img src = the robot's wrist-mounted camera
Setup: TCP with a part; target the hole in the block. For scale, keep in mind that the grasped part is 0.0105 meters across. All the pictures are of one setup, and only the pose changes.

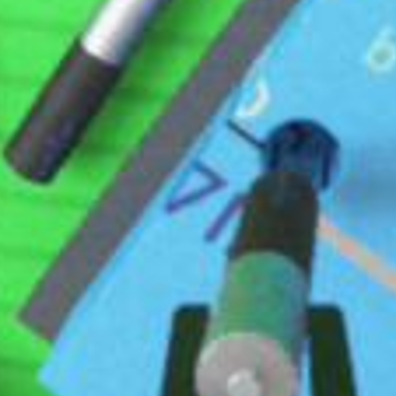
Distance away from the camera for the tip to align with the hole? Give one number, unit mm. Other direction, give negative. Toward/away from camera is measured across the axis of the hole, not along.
-3.5
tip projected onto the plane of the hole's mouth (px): (286, 180)

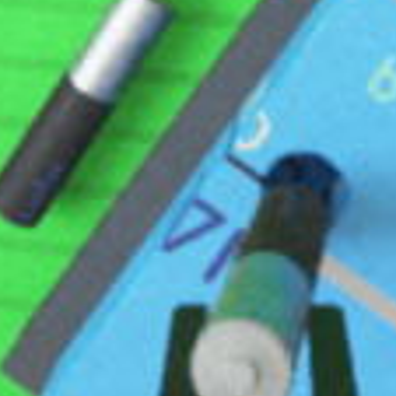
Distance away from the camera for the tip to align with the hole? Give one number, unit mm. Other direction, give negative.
-2.5
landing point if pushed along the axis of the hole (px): (292, 210)

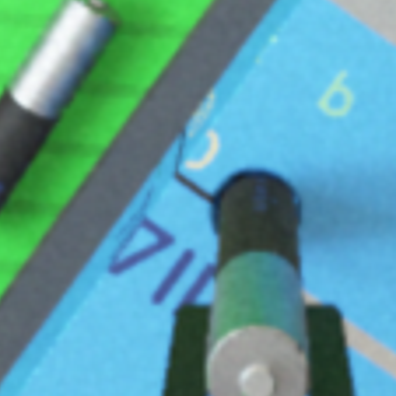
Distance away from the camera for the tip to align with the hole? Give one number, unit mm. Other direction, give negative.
0.0
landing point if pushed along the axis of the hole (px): (258, 212)

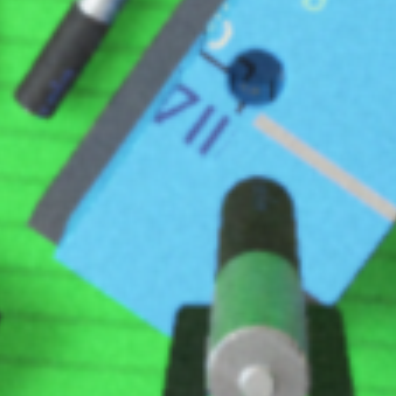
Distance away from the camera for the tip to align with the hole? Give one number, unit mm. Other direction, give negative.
0.0
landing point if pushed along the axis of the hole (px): (257, 78)

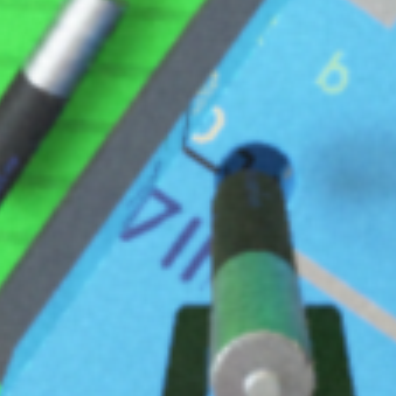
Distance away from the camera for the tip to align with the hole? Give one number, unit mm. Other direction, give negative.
1.3
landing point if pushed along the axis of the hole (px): (248, 174)

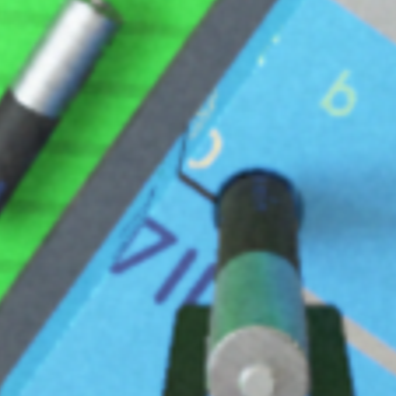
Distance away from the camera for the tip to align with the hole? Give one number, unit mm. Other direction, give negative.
0.0
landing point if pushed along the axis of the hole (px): (257, 211)
